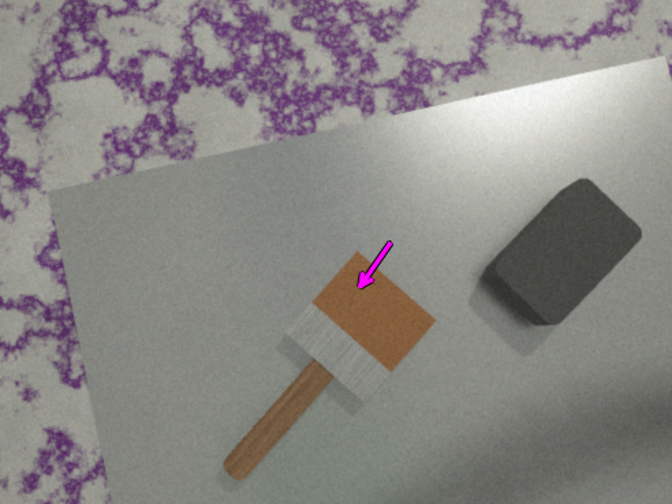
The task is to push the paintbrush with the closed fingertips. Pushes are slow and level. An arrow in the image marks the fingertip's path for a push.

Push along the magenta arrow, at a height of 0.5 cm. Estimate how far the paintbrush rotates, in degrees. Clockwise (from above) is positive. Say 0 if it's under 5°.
0
